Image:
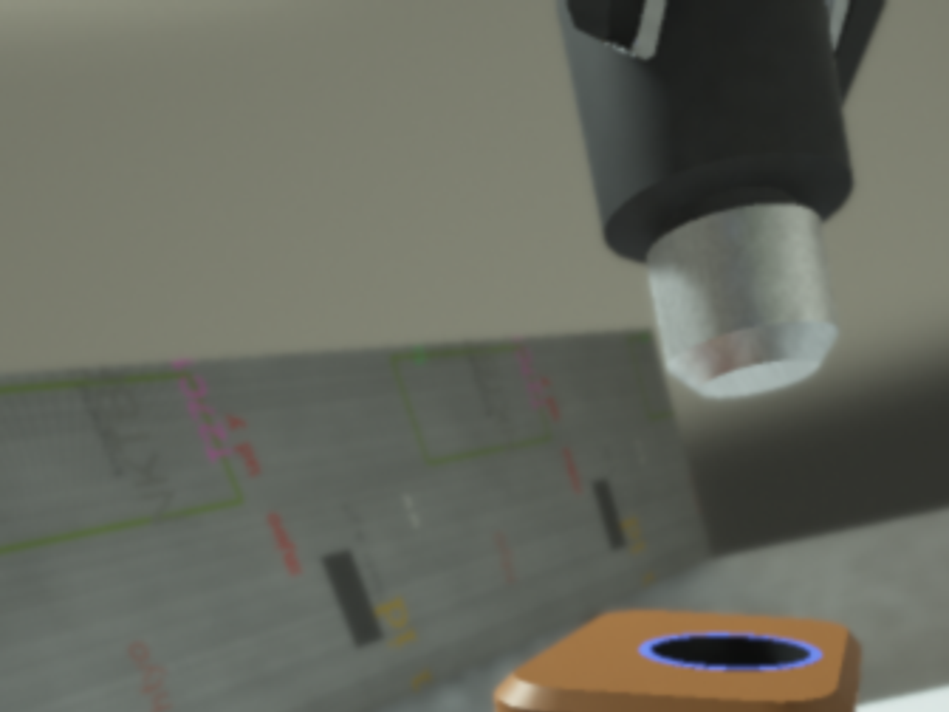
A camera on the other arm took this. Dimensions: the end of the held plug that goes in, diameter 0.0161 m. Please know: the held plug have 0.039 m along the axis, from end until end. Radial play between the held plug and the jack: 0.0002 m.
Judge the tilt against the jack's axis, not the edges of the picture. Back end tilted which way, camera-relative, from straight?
Away from the camera.

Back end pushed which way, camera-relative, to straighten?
Toward the camera.

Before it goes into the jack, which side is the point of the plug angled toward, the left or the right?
It's angled toward the right.

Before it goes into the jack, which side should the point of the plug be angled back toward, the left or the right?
It should be angled back toward the left.
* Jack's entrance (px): (730, 650)
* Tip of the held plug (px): (758, 379)
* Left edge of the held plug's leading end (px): (698, 391)
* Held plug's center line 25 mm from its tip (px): (703, 79)
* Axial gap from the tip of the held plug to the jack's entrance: 25.5 mm
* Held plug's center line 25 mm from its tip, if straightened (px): (768, 51)
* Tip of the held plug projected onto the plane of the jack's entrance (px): (749, 653)
